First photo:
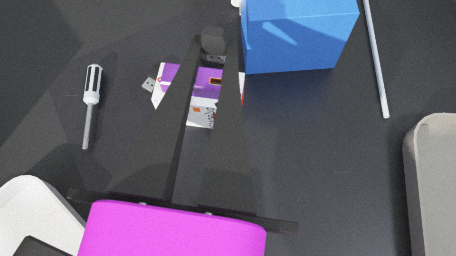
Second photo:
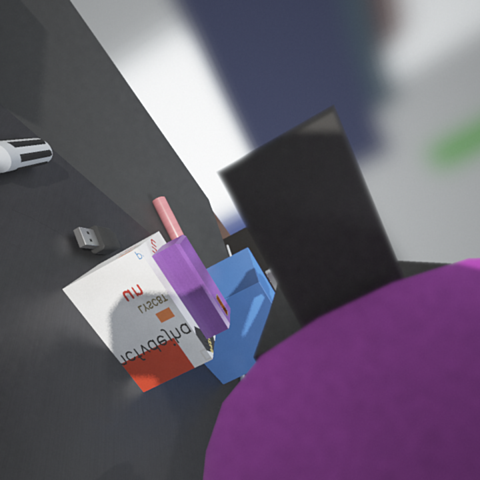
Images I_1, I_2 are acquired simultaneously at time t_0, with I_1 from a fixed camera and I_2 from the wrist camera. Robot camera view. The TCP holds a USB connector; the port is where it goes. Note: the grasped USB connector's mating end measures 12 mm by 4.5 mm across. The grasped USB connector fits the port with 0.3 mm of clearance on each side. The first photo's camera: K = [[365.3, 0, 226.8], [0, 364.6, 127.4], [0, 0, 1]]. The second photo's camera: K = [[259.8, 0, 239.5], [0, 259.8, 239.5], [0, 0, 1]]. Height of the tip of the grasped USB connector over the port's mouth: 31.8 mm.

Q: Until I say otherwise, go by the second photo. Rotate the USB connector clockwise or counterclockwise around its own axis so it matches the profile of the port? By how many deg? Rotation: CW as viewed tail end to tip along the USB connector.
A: 0°
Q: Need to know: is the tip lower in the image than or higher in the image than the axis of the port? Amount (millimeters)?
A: 0 mm
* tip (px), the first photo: (216, 59)
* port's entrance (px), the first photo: (217, 81)
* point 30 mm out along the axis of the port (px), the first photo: (216, 60)
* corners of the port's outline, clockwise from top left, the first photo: (210, 77), (226, 79), (225, 85), (209, 83)
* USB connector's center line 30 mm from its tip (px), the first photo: (214, 33)
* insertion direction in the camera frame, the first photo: [0.02, 0.39, 0.92]
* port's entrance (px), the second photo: (222, 305)
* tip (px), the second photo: (270, 281)
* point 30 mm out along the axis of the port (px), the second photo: (267, 282)
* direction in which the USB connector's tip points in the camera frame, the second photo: [-0.88, 0.47, 0.11]
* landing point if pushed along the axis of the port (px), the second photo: (222, 305)
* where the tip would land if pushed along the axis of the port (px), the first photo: (218, 81)
